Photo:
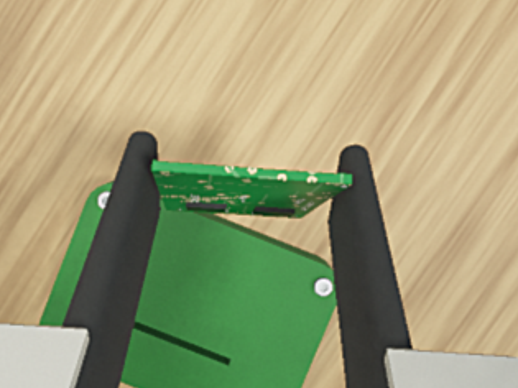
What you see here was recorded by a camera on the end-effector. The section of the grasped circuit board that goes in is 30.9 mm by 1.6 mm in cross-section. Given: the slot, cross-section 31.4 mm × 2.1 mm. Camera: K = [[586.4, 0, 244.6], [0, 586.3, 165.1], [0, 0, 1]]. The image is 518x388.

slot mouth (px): [177, 341]
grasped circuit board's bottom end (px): [234, 211]
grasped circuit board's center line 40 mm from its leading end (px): [250, 178]
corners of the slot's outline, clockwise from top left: [125, 317], [231, 359], [228, 365], [122, 324]
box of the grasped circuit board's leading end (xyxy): [166, 203, 300, 219]
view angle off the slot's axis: 21.7°
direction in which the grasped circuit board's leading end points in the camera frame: [-0.08, 0.21, 0.97]
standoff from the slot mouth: 23.5 mm
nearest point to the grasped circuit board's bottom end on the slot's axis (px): [164, 378]
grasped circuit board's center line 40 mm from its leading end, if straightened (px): [228, 248]
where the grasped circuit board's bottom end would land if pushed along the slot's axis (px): [236, 198]
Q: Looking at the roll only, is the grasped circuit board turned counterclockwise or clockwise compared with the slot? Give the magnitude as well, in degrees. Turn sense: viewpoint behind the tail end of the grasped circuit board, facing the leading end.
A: counterclockwise, 18.3°
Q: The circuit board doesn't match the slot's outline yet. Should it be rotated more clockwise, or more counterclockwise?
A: It should be rotated more clockwise.
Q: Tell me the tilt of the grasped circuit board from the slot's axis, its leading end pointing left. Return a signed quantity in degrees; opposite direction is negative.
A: 5.1
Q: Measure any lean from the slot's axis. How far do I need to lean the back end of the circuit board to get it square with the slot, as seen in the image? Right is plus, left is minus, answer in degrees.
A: -5.1°
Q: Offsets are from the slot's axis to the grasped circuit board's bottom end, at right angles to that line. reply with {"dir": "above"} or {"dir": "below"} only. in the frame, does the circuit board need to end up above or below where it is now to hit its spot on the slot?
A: {"dir": "below"}
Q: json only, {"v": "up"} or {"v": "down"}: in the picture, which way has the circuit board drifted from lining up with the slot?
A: {"v": "up"}
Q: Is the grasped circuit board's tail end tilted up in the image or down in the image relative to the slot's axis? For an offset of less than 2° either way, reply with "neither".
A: up
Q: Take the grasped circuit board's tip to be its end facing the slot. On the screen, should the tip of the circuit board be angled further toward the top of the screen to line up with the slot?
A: Yes
